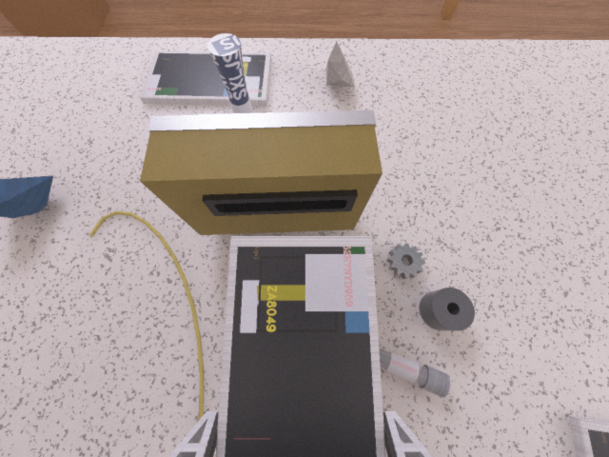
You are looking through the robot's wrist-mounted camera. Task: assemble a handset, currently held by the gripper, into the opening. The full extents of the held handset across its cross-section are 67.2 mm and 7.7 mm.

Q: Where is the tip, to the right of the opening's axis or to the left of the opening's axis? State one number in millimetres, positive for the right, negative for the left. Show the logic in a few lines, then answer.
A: Tip at x=301, y=237, opening at x=281, y=206
Gap along the axis ≈ 21.1 mm
Pushed straight in, it lands at x=299, y=199
Its miss has a component of 18.3 px to the right
Scale that way ≈ 1.89 px/mm
Offset = 18.3 / 1.89 = 9.7 mm
Final answer: 9.7
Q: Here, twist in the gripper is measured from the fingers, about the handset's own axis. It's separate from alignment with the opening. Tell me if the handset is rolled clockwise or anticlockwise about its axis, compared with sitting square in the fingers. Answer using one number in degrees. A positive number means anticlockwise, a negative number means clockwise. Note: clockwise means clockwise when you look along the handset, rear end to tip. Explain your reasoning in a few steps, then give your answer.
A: Across its tip, its midline runs from x=232, y=237 to x=370, y=237
Square in the fingers, that would run from x=232, y=237 to x=370, y=237
So it's rolled about 0°
Final answer: 0
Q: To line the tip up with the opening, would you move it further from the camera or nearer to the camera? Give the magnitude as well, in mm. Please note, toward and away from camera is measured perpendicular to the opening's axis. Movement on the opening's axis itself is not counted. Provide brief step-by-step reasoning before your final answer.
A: Tip at x=301, y=237, opening at x=281, y=206
Gap along the axis ≈ 21.1 mm
Pushed straight in, it lands at x=299, y=199
Its miss has a component of 7.1 px nearer to the camera
Scale that way ≈ 0.85 px/mm
Offset = 7.1 / 0.85 = 8.4 mm
Final answer: 8.4 mm further
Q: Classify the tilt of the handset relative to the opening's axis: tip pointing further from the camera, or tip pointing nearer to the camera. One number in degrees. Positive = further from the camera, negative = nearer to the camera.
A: -7
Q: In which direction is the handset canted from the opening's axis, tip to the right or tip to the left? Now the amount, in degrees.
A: 2° right
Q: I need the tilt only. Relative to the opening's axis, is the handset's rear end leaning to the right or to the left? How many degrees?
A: 2° left
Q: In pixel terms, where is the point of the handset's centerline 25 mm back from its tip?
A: x=301, y=290
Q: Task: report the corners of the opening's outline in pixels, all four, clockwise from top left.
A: x=213, y=204, x=348, y=199, x=345, y=208, x=219, y=212
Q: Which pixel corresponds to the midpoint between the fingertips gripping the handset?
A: x=300, y=415
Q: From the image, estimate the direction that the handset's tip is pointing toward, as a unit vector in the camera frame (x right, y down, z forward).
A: [0.00, -0.97, 0.24]
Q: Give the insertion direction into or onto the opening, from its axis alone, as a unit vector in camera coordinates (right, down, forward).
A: [-0.04, -0.93, 0.36]
